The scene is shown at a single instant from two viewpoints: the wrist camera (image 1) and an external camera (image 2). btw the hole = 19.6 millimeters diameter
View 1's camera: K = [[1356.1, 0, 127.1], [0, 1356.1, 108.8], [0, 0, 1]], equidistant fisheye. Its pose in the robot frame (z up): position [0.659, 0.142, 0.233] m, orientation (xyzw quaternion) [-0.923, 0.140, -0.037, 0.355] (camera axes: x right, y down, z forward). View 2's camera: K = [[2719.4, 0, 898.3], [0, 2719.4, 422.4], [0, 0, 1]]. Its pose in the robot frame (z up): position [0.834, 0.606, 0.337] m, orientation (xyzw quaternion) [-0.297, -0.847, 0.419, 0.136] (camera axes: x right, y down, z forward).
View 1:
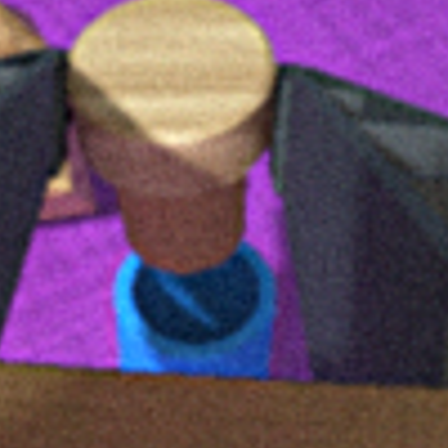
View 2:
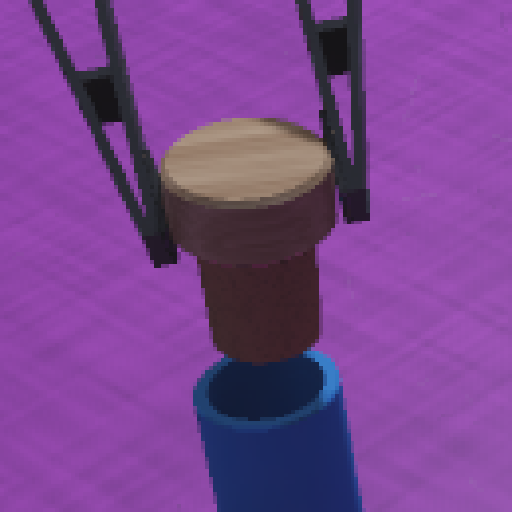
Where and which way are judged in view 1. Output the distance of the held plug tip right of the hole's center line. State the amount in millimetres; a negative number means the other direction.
-2

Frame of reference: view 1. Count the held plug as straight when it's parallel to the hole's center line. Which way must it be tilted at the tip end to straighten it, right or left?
left

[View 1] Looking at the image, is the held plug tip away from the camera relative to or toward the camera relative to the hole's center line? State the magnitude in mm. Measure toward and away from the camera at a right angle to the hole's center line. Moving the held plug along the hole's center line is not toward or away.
Away, 3 mm

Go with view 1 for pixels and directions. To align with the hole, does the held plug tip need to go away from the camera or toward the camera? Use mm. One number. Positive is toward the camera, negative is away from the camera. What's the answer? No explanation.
3
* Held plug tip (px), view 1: (184, 222)
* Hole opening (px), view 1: (195, 289)
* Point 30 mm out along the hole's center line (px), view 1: (197, 161)
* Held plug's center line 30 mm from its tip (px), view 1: (171, 78)
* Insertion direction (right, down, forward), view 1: [0.03, 0.67, 0.74]
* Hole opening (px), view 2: (266, 385)
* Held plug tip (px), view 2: (266, 331)
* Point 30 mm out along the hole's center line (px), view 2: (236, 236)
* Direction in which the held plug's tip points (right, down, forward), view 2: [-0.04, 0.80, 0.60]
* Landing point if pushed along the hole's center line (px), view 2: (278, 393)
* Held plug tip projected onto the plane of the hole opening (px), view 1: (184, 272)
